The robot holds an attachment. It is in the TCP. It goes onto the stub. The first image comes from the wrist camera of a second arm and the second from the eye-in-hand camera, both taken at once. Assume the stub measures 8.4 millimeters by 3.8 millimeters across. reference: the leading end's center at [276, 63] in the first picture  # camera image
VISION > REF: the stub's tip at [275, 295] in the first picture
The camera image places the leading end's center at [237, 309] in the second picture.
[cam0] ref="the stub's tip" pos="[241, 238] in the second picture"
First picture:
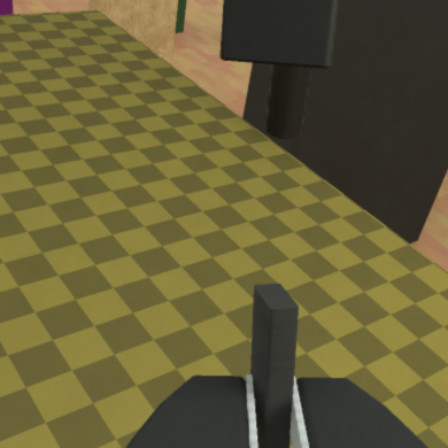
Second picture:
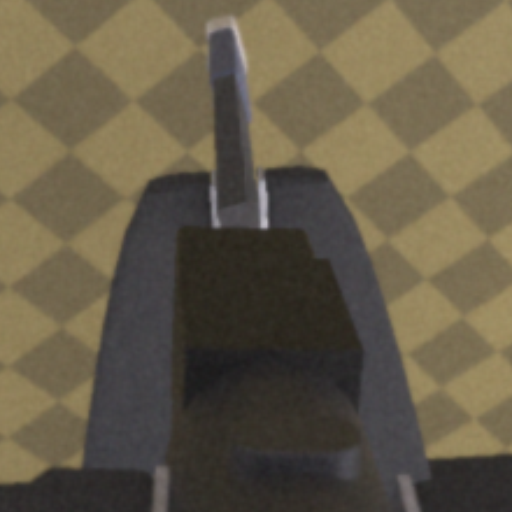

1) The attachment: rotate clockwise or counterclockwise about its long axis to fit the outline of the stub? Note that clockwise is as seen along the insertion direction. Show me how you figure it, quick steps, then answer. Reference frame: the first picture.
Across its leading end, its midline runs from [226, 59] to [327, 67]
Matched to the stub, that would run from [227, 59] to [323, 66]
So it's rolled about 19° clockwise
Answer: Counterclockwise
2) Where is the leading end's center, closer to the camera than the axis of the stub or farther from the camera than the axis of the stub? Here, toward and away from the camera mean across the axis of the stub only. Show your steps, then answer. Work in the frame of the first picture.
The first picture: leading end at [276, 63], stub at [275, 295]
The second picture: leading end at [237, 309], stub at [241, 238]
Let g be the gap along the axis, d the offset away from the first picture's camera, and s the offset to the right in the first picture
s ≈ -1.3 mm
In the first picture it looks 28.2 mm out along the axis: 0.92 g + 0.38 d = 28.2
In the second picture it looks 6.7 mm out along the axis: 0.36 g - 0.93 d + 0.1 s = 6.7
Solving: g = 29.0 mm, d = 3.9 mm
Answer: Farther
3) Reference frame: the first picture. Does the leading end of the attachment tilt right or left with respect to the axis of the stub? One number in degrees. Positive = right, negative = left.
-3
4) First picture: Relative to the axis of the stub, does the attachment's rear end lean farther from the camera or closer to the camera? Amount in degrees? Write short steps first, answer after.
If it were straight, the attachment would be seen about 88° from end-on
It's seen about 89° from end-on
Its rear end leans 89 - 88 = 1° farther from the camera, so its leading end points closer to the camera
Answer: Farther, 1°
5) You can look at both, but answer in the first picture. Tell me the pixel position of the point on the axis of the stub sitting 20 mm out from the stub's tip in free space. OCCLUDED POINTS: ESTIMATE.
[283, 142]
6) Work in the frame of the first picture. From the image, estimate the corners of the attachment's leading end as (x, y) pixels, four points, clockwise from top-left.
[218, 60], [232, 58], [324, 65], [331, 69]
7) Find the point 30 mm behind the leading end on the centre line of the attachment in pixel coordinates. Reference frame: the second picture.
[268, 476]
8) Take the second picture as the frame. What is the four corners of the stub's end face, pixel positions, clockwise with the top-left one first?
[215, 210], [247, 201], [266, 266], [235, 274]
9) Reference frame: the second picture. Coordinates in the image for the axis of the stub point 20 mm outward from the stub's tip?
[246, 309]
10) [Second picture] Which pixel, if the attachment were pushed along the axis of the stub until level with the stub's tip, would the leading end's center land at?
[231, 206]
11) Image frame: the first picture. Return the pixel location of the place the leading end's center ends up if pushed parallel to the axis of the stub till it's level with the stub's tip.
[266, 284]
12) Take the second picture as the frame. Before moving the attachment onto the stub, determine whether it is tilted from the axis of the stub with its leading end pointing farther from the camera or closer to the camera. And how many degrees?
0°
